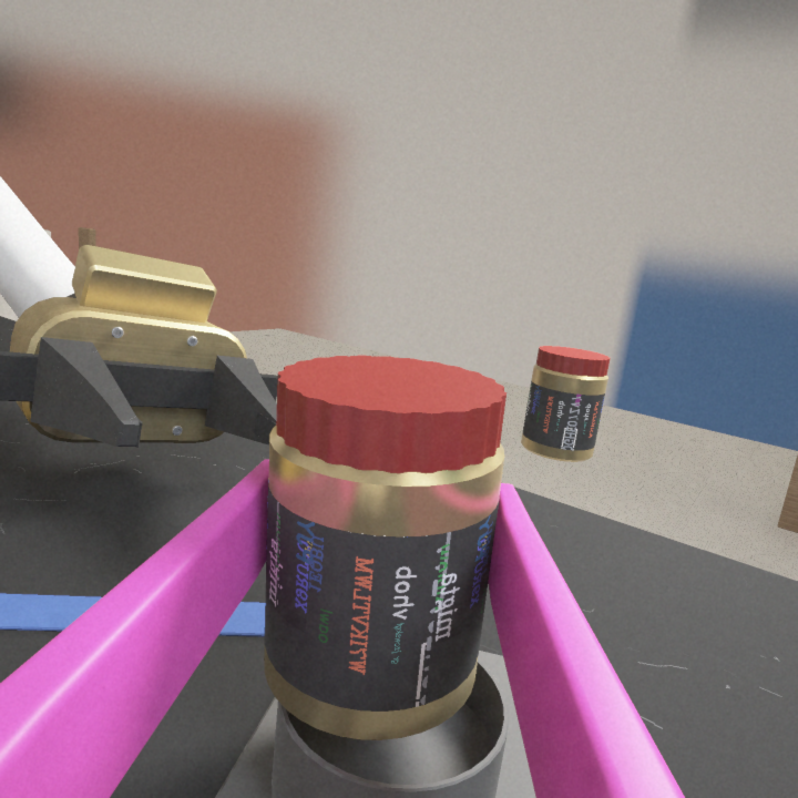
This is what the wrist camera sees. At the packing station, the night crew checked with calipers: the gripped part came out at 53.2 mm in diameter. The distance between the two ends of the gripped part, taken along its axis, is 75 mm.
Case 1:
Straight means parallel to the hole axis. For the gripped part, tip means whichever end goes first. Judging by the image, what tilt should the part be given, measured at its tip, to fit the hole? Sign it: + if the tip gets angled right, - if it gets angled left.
-2°

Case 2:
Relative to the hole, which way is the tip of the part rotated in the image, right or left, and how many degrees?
Right, 2 degrees

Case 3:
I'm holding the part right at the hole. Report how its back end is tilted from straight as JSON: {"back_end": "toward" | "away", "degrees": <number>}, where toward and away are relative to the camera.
{"back_end": "toward", "degrees": 2}

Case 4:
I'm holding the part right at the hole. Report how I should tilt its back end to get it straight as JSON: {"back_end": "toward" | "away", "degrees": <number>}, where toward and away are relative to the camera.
{"back_end": "away", "degrees": 2}

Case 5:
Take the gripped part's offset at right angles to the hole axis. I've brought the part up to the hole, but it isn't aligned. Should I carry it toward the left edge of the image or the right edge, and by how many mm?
The right edge, 7.1 mm

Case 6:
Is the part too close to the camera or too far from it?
Too far

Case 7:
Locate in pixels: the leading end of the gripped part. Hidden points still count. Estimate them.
[370, 663]

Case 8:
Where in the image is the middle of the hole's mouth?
[394, 692]

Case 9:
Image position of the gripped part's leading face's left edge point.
[275, 653]

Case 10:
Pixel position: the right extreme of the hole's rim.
[503, 707]

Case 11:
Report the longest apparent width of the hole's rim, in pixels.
221

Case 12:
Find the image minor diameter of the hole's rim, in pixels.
155

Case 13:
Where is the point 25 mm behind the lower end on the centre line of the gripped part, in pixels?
[377, 576]

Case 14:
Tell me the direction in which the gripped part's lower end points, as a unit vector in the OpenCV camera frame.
[-0.08, 0.96, 0.27]

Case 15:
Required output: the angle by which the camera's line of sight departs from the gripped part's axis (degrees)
51

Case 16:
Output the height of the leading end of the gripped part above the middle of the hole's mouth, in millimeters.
3.7

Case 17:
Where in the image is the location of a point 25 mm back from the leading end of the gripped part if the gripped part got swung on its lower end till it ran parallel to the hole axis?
[380, 575]

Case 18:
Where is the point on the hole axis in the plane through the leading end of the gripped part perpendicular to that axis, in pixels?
[396, 679]

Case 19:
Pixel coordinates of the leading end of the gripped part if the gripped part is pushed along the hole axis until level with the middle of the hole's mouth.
[368, 675]

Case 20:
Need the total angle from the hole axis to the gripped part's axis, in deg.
2
